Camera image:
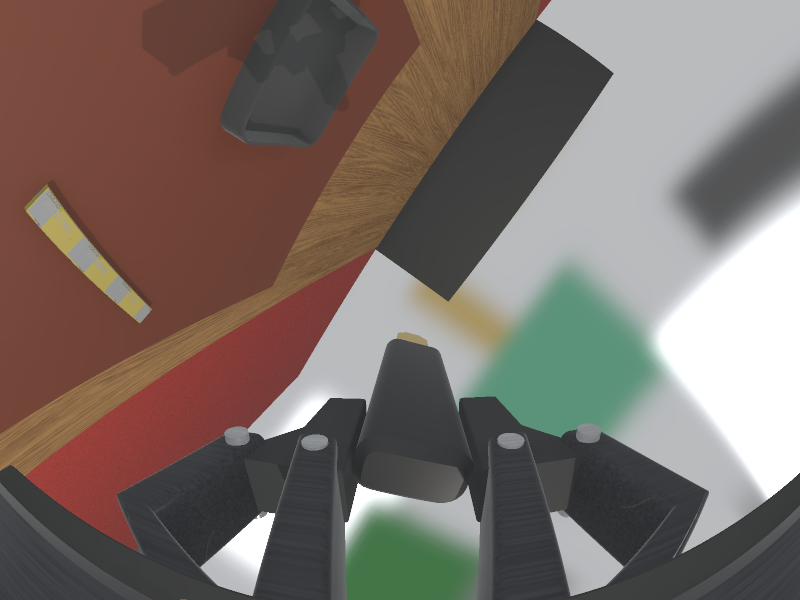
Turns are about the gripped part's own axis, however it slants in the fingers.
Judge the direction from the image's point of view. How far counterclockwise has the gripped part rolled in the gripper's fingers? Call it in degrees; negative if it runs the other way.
-16

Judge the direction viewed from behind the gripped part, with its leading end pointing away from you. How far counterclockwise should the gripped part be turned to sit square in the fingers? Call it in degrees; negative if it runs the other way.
16
